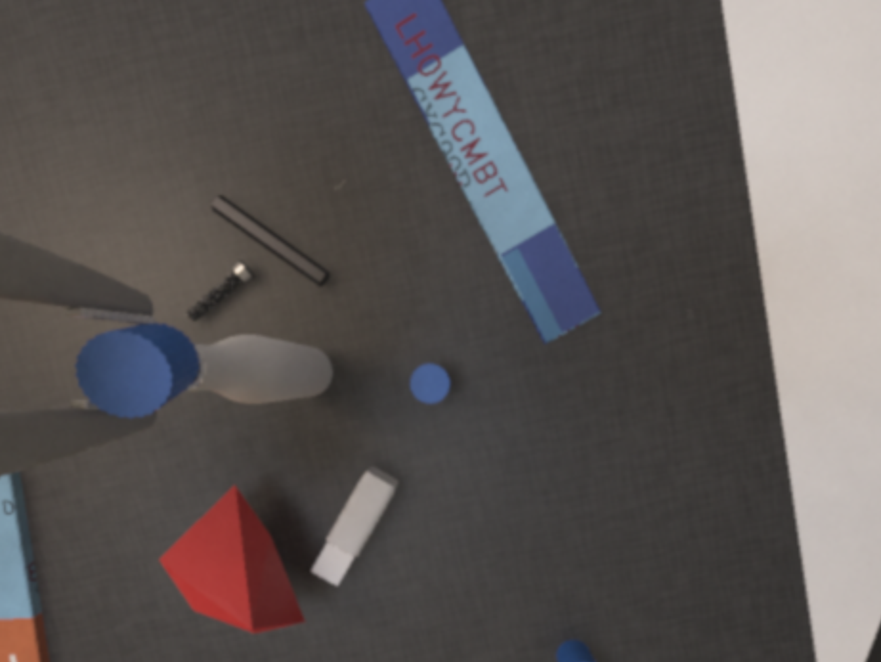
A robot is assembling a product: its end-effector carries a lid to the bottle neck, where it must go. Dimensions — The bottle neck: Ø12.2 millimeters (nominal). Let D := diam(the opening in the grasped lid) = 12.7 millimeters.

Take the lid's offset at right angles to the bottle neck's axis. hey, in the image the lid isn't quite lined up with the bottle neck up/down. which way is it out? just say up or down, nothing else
up

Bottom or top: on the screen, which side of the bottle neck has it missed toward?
top

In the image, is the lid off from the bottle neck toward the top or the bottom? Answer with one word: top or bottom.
top

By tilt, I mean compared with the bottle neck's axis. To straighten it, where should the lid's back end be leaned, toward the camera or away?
It should be leaned away from the camera.

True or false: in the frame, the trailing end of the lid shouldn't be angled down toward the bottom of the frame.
True
